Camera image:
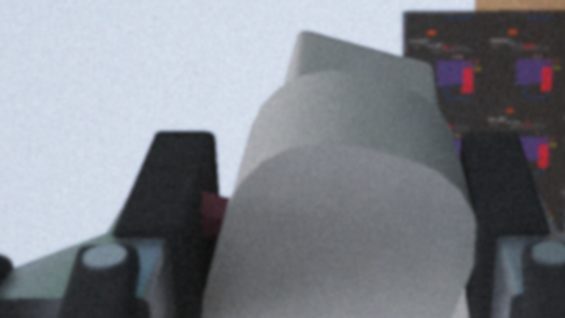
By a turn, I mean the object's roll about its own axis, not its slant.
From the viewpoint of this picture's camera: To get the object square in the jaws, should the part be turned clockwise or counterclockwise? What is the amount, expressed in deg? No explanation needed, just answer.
counterclockwise, 16°
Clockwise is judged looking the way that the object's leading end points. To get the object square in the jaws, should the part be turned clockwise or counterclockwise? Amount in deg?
counterclockwise, 16°
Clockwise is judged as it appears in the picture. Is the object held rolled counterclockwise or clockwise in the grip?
clockwise
